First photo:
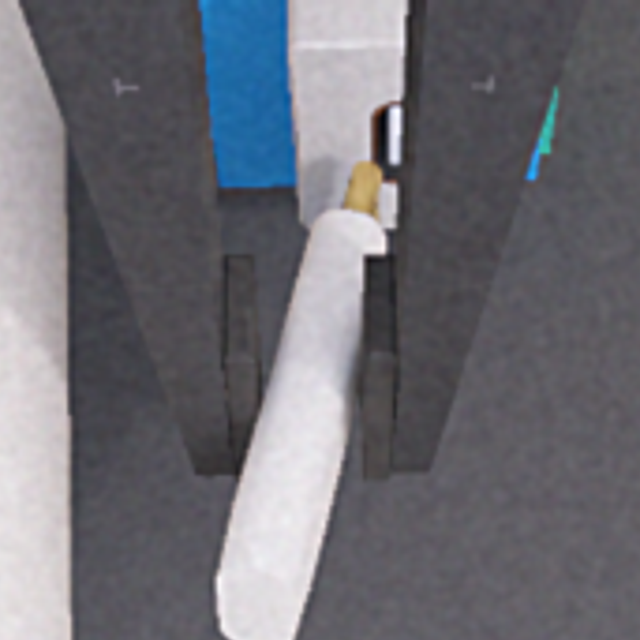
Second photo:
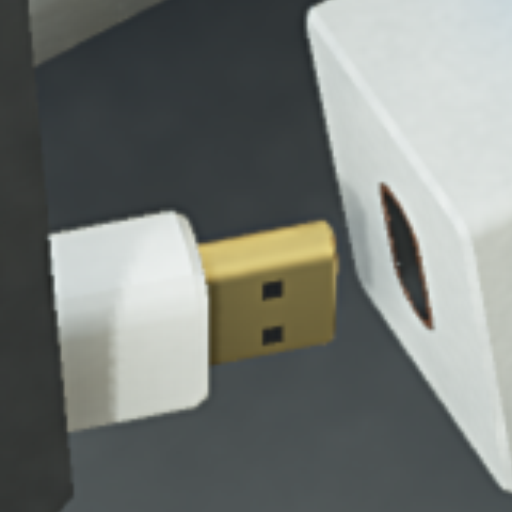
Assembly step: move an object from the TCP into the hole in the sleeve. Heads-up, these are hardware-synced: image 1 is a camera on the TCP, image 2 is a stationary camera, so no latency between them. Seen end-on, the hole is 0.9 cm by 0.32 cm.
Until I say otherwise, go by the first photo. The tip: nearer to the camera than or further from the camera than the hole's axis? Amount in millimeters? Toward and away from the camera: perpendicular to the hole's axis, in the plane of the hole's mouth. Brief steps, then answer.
The first photo: tip at (366, 197), hole at (395, 144)
The second photo: tip at (331, 280), hole at (406, 256)
Let g be the gap along the axis, d the offset away from the first photo's camera, and s the offset to the right in the first photo
s ≈ -2.6 mm
In the first photo it looks 4.0 mm out along the axis: 0.77 g + 0.63 d + 0.01 s = 4.0
In the second photo it looks 3.9 mm out along the axis: 0.98 g + 0.16 d - 0.12 s = 3.9
Solving: g = 3.3 mm, d = 2.4 mm
Answer: further, 2.4 mm
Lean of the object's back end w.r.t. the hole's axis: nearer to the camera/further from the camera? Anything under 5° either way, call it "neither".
nearer
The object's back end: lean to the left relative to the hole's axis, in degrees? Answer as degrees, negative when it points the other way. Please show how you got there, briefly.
Tip at (366, 197)
30 mm back along its center line: (290, 481)
If it were straight, that would be at (376, 518)
The difference has a component of 83.2 px to the left
At about 12.75 px/mm, that's 83.2 / 12.75 = 6.5 mm
Its back end leans asin(6.5 / 30) = 13° that way, so its tip points to the right
Answer: 13
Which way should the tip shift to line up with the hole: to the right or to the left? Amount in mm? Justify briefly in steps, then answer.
Tip at (366, 197), hole at (395, 144)
Gap along the axis ≈ 3.3 mm
Pushed straight in, it lands at (365, 165)
Its miss has a component of 31.1 px to the left
Scale that way ≈ 11.89 px/mm
Offset = 31.1 / 11.89 = 2.6 mm
Answer: right, 2.6 mm
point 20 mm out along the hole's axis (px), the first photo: (403, 353)
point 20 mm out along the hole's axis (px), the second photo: (47, 436)
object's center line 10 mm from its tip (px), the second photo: (135, 319)
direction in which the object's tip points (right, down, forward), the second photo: [0.96, -0.18, 0.21]
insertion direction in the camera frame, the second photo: [0.87, -0.43, 0.24]
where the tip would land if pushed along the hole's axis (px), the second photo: (388, 252)
